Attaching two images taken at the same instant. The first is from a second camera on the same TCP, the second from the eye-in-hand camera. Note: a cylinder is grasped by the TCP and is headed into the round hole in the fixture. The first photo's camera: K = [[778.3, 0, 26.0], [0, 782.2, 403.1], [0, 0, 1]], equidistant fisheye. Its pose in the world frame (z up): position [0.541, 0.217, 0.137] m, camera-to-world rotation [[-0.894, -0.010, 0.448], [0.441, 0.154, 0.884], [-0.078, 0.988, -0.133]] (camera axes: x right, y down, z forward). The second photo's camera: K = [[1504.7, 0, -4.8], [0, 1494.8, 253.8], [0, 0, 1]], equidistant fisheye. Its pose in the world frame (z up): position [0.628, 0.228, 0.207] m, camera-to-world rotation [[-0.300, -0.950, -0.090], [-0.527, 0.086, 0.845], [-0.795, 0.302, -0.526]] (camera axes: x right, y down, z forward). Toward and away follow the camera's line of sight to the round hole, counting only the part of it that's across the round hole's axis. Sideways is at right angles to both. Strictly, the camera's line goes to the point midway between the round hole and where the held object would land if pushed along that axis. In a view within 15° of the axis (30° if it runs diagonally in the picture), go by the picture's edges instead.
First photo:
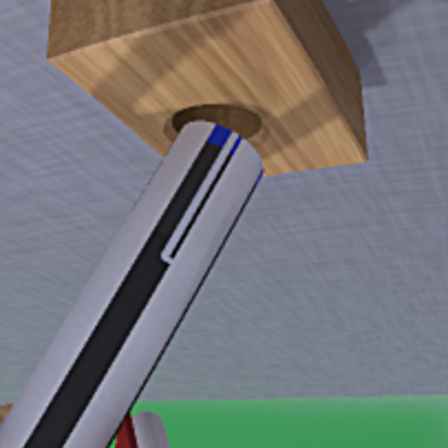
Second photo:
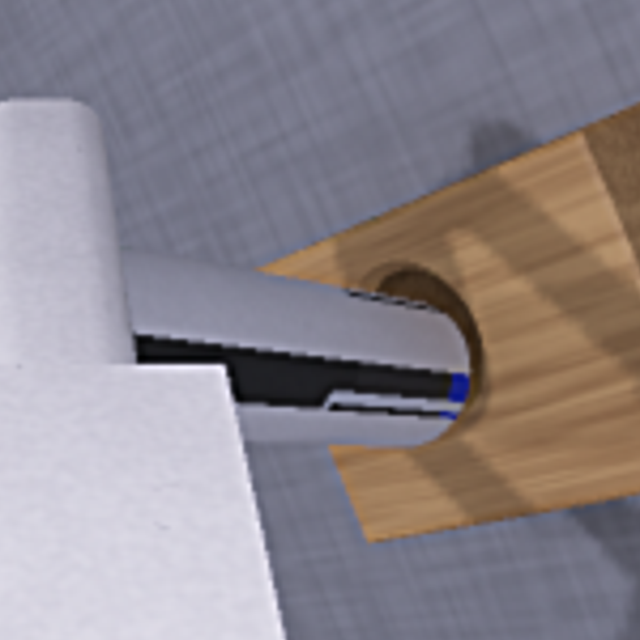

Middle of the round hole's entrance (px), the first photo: [216, 130]
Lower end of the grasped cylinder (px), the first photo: [221, 153]
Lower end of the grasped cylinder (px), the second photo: [405, 374]
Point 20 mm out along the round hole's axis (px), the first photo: [217, 208]
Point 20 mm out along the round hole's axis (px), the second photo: [326, 390]

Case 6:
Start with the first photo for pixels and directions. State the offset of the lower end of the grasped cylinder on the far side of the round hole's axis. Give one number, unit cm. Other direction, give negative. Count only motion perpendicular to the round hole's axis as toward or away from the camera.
-0.47

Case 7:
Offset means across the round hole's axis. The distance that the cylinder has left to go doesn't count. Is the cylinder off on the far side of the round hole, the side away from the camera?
No
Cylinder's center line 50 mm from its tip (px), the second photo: [188, 349]
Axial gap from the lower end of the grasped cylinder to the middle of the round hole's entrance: 0.82 cm
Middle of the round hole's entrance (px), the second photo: [415, 342]
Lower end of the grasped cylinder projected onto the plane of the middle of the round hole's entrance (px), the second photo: [440, 354]

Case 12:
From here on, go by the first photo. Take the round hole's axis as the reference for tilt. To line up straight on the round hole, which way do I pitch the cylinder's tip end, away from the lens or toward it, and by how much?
Toward the lens, 8°

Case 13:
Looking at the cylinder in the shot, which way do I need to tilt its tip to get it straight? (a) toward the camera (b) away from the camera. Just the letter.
a
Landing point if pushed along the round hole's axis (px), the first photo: [221, 121]

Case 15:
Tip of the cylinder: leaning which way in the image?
Right

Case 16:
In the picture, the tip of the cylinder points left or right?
right
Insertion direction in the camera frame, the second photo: [0.80, -0.30, 0.53]
